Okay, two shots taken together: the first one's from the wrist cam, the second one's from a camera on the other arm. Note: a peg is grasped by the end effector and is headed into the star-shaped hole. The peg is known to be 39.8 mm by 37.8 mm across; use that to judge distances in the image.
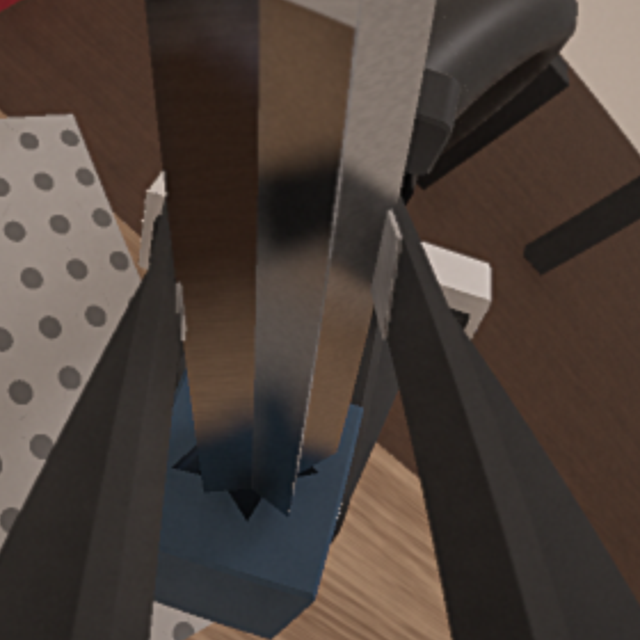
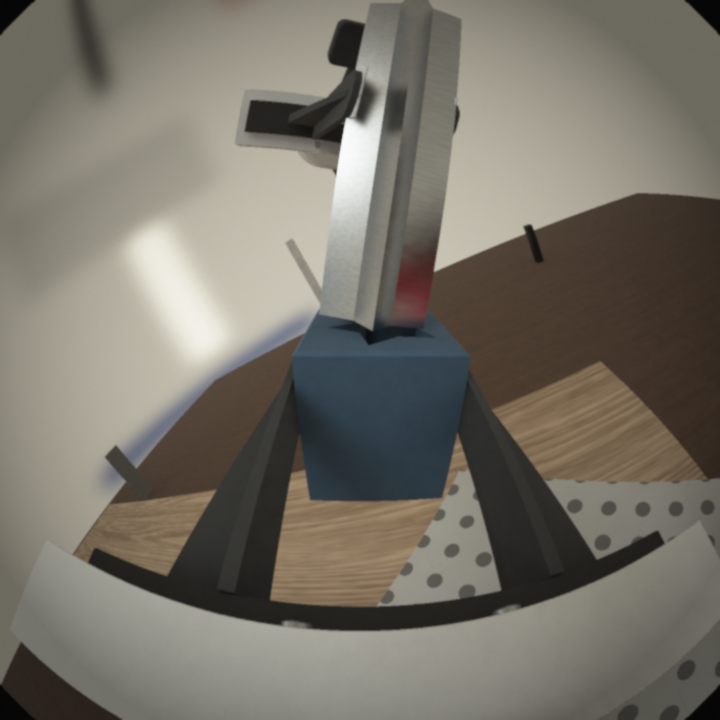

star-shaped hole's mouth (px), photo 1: x=245, y=449
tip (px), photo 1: x=264, y=453
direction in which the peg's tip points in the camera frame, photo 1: [0.02, 0.67, 0.75]
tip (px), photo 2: x=371, y=317
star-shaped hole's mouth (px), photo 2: x=384, y=327
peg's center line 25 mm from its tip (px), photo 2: x=380, y=254
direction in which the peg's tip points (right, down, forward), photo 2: [-0.14, 0.93, 0.34]
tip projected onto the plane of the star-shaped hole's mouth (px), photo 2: x=371, y=326
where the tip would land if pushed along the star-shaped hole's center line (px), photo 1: x=262, y=458

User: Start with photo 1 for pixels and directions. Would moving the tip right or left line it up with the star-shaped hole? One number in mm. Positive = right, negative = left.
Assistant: -5.4

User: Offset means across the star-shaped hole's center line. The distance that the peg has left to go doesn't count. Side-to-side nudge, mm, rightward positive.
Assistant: -5.4 mm

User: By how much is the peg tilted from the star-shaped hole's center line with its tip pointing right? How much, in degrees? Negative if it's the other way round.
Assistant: +8

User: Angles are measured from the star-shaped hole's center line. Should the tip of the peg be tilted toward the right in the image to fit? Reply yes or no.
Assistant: no

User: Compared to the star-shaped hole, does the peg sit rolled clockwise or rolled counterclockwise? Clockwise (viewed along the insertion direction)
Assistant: counterclockwise

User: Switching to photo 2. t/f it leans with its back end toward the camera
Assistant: false

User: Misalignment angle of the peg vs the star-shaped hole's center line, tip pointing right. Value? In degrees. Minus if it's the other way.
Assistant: -8

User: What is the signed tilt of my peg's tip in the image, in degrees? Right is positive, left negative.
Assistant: -8°
